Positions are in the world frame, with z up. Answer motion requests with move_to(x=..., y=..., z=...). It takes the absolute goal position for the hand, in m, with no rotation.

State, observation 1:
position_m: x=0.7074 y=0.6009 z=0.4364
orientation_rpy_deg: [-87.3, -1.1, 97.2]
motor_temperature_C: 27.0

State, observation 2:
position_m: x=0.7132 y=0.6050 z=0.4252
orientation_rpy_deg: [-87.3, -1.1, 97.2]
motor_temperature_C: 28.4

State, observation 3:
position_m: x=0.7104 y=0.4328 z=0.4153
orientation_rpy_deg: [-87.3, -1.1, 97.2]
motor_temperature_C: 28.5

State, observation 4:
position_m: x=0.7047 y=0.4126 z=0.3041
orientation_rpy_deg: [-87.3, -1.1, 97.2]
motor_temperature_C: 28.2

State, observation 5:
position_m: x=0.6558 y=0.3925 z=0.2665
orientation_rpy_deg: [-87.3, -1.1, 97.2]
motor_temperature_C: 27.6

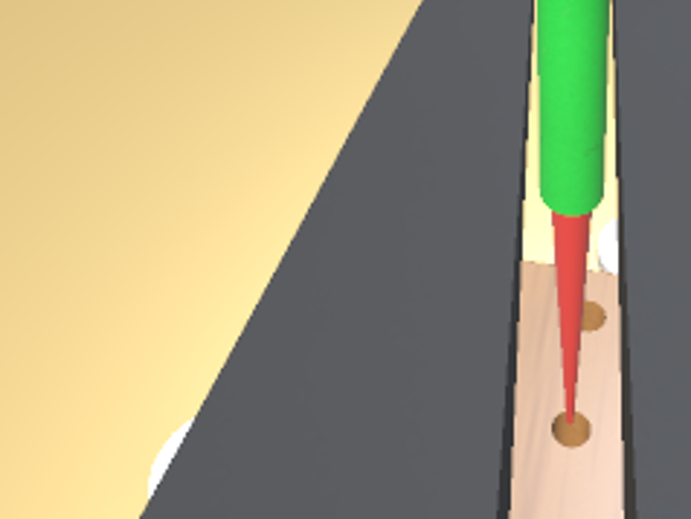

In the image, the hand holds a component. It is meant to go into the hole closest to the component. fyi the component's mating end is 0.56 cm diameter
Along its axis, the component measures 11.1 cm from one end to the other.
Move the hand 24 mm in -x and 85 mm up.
move_to(x=0.6318, y=0.3925, z=0.3515)

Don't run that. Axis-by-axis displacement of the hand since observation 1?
x=-0.0516 y=-0.2084 z=-0.1699

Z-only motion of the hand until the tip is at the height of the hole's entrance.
move_to(x=0.6558, y=0.3925, z=0.2620)
